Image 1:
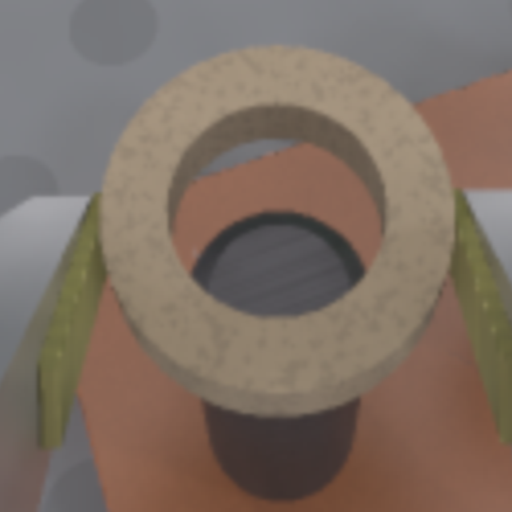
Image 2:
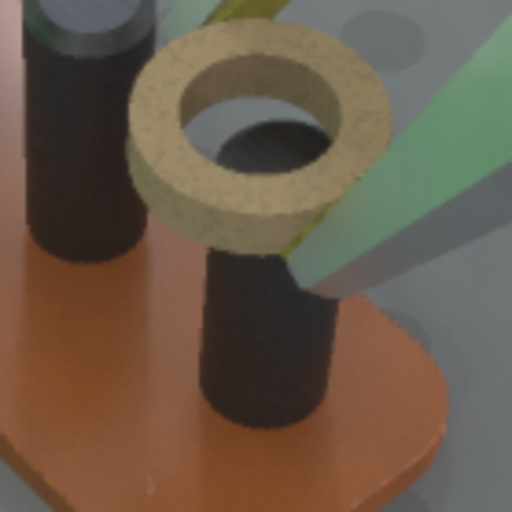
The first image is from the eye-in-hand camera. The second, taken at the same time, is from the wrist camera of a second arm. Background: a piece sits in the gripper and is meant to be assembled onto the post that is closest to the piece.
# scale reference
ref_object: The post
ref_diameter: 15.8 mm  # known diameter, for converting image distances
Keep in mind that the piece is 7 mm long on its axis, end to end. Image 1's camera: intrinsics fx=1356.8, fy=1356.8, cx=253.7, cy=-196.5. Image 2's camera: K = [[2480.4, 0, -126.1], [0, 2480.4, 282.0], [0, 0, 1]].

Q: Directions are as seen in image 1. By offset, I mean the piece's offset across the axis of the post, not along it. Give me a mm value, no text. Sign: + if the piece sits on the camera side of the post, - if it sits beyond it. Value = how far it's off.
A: -4
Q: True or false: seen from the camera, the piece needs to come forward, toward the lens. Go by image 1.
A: True
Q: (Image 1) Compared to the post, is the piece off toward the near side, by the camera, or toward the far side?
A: Toward the far side, 4 mm.
